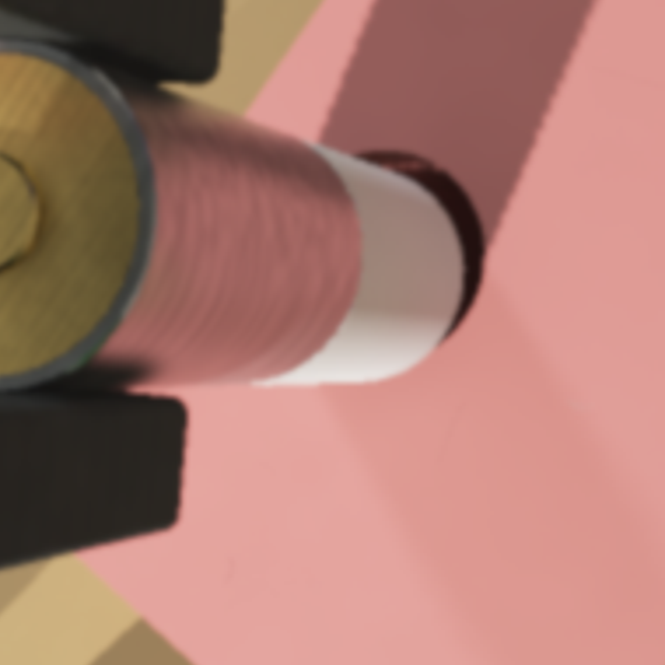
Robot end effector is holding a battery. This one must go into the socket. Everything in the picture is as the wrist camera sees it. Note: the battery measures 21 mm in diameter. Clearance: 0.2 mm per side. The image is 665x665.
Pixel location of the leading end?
(360, 274)
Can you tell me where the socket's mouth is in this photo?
(381, 256)
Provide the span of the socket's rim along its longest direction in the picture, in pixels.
214
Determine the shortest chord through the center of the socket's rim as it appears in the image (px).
203
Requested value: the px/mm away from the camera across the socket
9.5
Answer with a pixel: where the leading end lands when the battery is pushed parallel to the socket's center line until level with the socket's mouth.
(368, 275)
